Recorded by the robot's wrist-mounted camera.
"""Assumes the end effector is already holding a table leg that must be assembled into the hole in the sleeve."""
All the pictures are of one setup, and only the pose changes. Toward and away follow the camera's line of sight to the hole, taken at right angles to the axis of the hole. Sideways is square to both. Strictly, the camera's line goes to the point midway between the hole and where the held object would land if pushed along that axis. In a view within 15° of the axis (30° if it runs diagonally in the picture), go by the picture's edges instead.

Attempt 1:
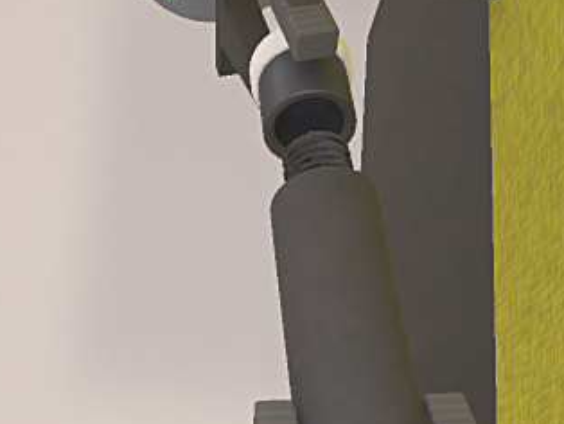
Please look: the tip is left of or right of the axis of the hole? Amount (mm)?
0 mm
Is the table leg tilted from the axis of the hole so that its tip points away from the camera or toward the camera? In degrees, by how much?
Toward, 1 deg
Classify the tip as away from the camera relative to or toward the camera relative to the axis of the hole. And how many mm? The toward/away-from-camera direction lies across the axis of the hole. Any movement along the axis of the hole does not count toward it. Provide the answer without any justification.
Toward, 2 mm
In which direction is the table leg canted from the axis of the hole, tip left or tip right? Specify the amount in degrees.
0 deg

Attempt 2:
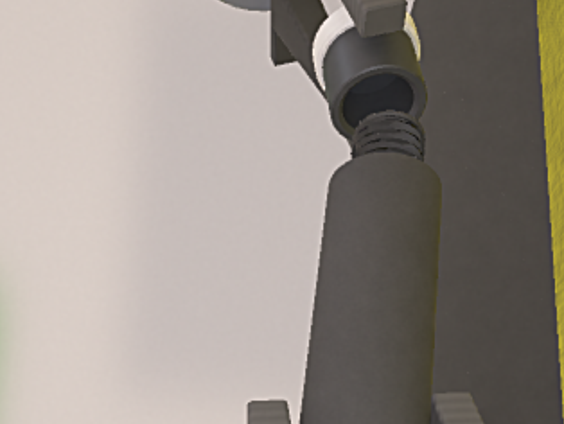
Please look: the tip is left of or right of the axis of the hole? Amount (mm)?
Right, 1 mm
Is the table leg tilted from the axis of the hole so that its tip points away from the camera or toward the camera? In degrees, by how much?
Toward, 3 deg
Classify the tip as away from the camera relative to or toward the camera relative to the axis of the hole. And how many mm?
Toward, 3 mm
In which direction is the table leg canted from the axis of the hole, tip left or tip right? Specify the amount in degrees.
Right, 14 deg

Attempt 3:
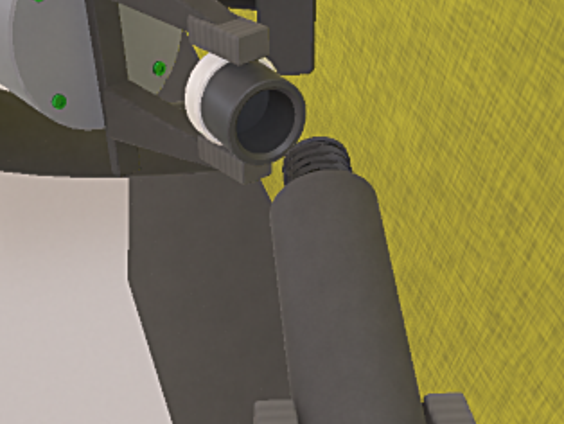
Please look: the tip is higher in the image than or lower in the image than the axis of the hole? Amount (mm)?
0 mm
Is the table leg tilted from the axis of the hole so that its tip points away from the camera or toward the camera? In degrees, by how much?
Away, 5 deg
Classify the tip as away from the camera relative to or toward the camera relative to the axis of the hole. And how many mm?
0 mm
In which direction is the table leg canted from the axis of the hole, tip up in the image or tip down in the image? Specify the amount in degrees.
Up, 27 deg

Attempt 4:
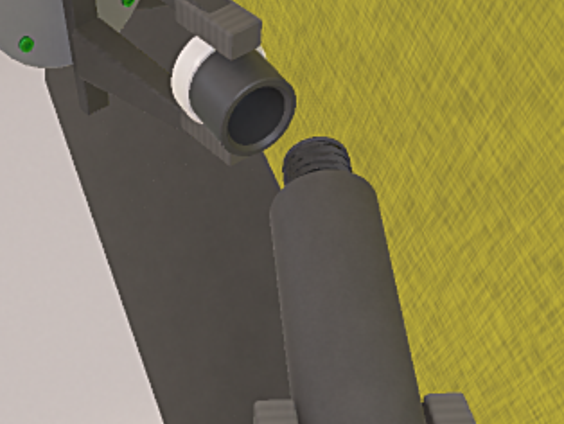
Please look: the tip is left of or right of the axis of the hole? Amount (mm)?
Right, 3 mm
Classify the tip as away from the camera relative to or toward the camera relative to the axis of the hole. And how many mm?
Toward, 4 mm
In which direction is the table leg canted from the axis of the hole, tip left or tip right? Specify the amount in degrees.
Right, 22 deg

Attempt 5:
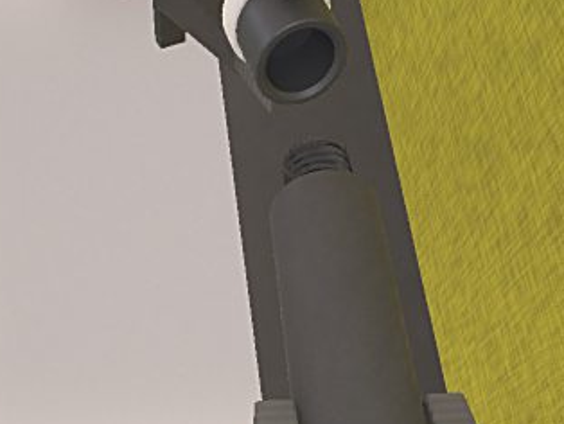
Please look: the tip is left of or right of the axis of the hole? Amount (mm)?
Left, 7 mm
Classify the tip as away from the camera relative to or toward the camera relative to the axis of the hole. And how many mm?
Away, 12 mm
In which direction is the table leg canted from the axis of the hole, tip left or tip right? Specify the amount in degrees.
Right, 11 deg

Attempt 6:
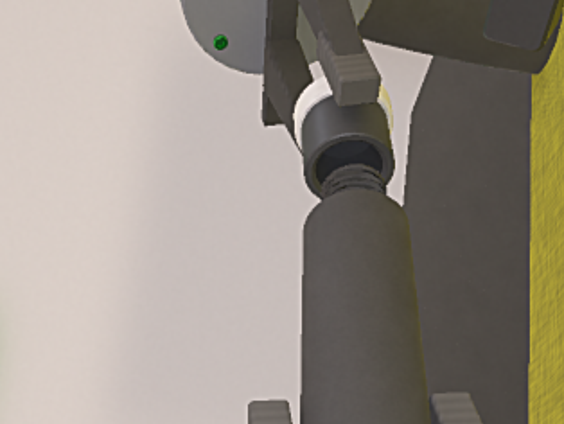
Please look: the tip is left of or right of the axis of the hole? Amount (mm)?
0 mm
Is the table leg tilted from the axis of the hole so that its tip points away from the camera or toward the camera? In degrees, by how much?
Away, 4 deg
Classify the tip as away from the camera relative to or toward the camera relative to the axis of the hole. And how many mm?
Toward, 2 mm
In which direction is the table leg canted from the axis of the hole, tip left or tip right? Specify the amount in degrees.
Right, 3 deg

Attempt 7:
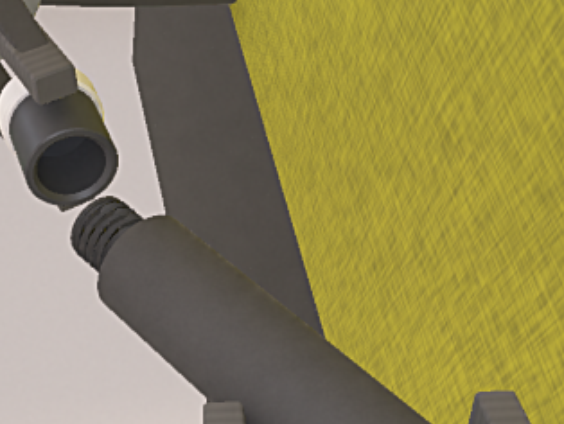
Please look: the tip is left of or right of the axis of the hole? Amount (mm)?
0 mm
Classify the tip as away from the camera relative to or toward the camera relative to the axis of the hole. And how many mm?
Away, 2 mm
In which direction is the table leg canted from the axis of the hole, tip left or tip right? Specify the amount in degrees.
Left, 21 deg

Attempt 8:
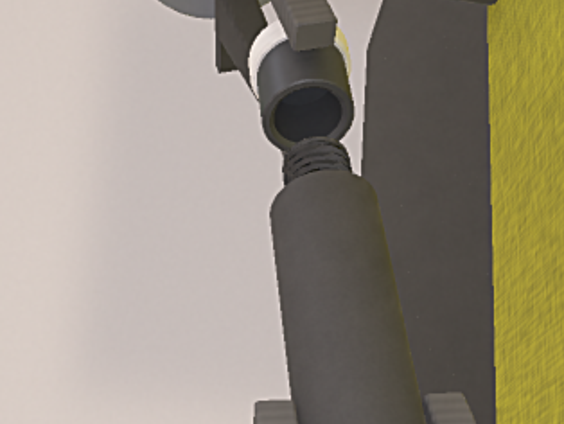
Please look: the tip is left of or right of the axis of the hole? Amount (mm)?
0 mm
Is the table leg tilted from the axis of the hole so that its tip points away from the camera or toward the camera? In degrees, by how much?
0 deg
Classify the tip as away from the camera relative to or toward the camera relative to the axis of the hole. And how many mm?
0 mm
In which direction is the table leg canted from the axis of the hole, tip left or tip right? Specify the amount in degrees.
0 deg
